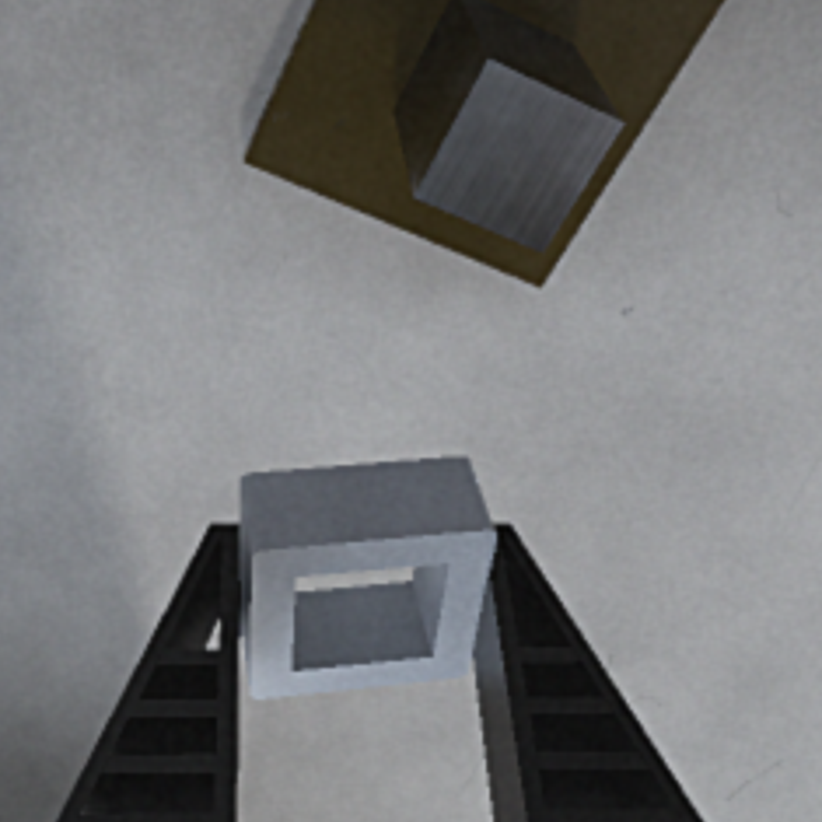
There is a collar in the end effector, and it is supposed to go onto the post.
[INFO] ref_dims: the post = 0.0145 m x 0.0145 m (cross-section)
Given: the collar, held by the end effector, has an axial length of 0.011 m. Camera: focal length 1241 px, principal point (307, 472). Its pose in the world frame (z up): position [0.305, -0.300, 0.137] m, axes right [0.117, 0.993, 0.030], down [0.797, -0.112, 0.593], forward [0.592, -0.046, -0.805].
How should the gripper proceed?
Tilt the collar's back end 4.9° left and 10.0° to the near side, pivoting on its leading end. Twist it 23.6° clockwise, as seen from its back end. Move the collar 23.9 mm right and 33.7 mm to the near side. Then guide it straight on.
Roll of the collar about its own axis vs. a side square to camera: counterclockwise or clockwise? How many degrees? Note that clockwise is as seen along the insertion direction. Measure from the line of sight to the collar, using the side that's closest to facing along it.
clockwise, 12.3°
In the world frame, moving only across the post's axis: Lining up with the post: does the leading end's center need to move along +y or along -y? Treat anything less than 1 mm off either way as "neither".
+y
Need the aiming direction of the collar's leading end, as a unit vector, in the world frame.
[-0.16, -0.10, -0.98]
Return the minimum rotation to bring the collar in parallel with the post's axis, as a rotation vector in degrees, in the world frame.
[6, -9, 0]
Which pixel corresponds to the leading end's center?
(349, 541)
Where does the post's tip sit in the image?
(517, 160)
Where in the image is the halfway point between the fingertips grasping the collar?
(357, 562)
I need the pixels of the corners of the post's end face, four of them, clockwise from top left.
(488, 58), (624, 123), (543, 253), (413, 197)
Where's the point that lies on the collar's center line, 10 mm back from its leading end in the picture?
(366, 615)
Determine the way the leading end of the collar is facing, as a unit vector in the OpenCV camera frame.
[-0.15, -0.70, 0.70]
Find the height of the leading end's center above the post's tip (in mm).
9.5 mm
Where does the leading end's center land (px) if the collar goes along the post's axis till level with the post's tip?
(344, 487)
